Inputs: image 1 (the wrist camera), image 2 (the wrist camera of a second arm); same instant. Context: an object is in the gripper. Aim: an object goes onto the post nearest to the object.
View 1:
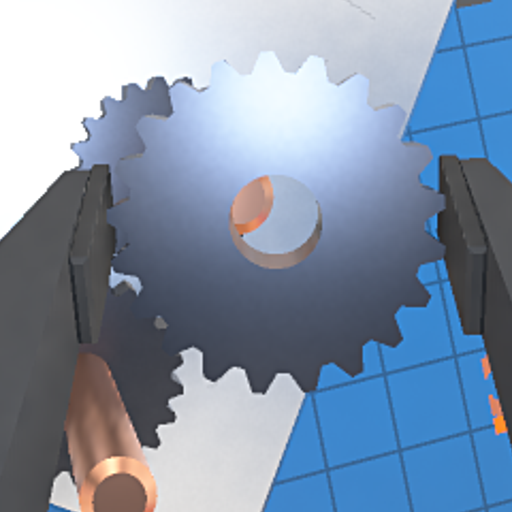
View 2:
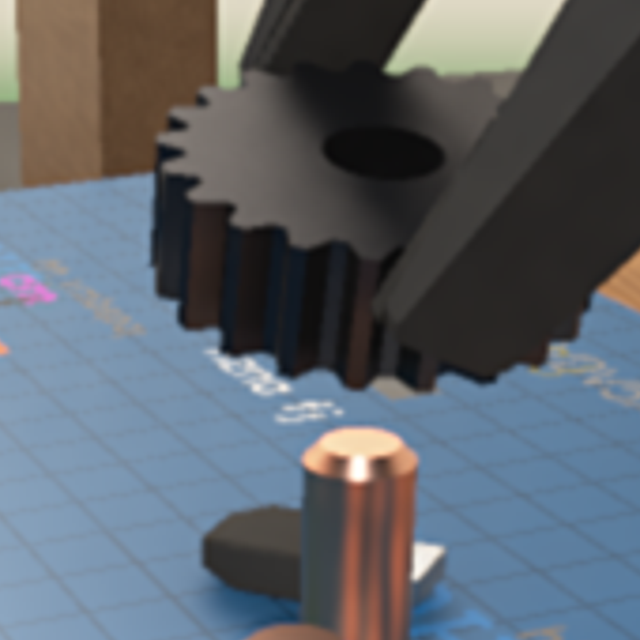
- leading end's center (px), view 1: [275, 210]
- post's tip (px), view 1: [239, 197]
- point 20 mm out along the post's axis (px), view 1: [286, 213]
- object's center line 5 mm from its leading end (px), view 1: [275, 216]
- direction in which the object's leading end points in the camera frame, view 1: [0.05, 0.07, 1.00]
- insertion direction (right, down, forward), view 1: [-0.18, 0.09, 0.98]
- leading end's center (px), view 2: [367, 277]
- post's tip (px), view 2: [360, 442]
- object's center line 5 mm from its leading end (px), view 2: [376, 208]
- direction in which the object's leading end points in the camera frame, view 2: [-0.02, 0.80, 0.60]
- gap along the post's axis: 1.1 cm
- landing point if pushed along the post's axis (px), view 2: [363, 436]
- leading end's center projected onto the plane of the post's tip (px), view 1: [250, 202]
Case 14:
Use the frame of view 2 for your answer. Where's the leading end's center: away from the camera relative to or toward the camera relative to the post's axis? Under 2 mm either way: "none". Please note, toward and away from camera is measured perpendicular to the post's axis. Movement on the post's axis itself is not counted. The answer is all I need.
none
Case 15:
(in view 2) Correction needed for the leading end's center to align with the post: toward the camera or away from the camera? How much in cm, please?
0.1 cm toward
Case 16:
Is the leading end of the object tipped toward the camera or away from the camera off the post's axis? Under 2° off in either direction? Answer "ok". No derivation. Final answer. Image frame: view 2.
away
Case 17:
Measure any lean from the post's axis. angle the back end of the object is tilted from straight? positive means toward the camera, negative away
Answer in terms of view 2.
+12°
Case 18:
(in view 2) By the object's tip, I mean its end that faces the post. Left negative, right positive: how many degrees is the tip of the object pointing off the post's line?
-5°
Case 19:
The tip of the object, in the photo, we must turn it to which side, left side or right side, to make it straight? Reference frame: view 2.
right
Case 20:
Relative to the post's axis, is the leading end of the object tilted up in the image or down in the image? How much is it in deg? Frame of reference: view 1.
1° up
